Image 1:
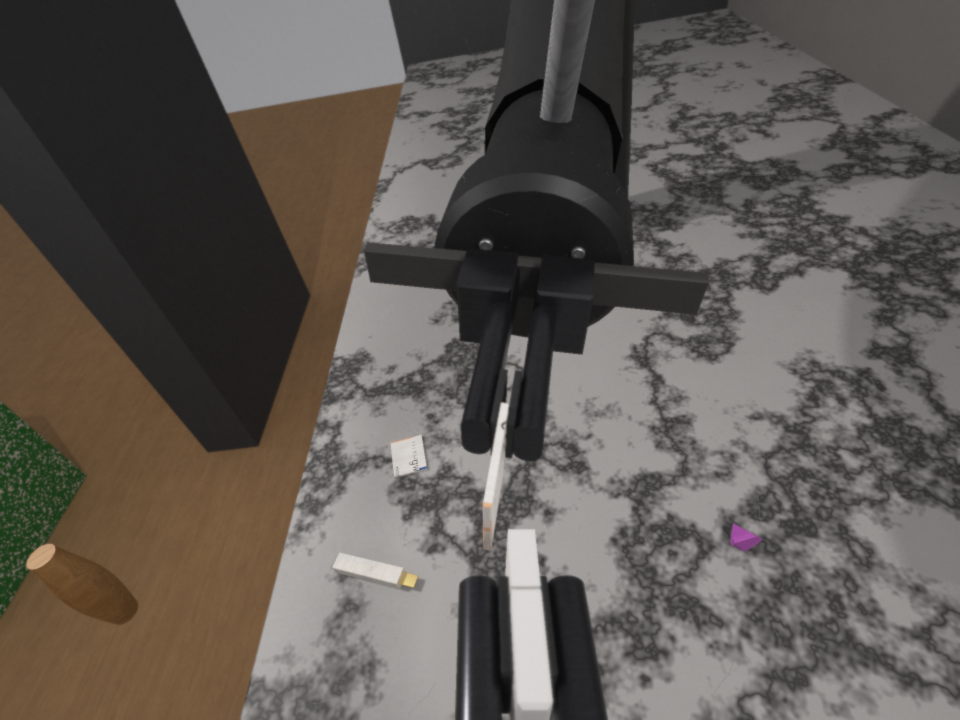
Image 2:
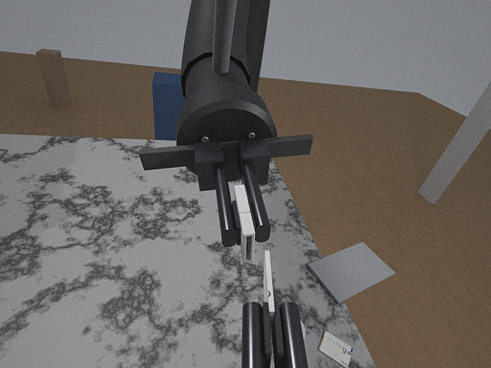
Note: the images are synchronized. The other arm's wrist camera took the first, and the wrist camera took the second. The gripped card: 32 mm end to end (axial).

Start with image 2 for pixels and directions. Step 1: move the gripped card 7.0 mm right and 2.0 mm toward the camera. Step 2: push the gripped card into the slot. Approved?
Not yet. That move goes the wrong way. Tilt the gripped card's tail end 8° right and 12° away from the camera, pivoting on its leading end. Shift the gripped card 7.0 mm left and 2.0 mm toward the camera. Then push it straight in.
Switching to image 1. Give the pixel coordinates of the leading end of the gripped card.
x=487, y=530
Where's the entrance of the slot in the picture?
x=518, y=565
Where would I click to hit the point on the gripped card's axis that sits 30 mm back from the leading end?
x=503, y=434
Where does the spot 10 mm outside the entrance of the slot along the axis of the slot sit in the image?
x=515, y=529
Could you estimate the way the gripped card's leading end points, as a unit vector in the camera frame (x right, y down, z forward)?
[-0.17, 0.72, -0.68]
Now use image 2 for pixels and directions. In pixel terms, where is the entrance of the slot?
x=248, y=249
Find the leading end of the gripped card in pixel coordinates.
x=266, y=265
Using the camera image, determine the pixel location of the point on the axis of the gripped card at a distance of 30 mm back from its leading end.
x=270, y=322
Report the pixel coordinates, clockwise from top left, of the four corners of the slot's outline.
x=246, y=236, x=252, y=235, x=250, y=260, x=245, y=261
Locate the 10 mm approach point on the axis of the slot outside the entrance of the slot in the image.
x=252, y=266
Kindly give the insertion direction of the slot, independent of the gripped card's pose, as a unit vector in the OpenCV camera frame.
[-0.16, -0.70, 0.69]
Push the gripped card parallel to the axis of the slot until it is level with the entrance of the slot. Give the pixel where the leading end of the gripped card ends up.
x=261, y=248
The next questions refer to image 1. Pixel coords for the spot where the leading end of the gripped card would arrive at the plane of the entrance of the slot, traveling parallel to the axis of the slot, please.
x=487, y=567
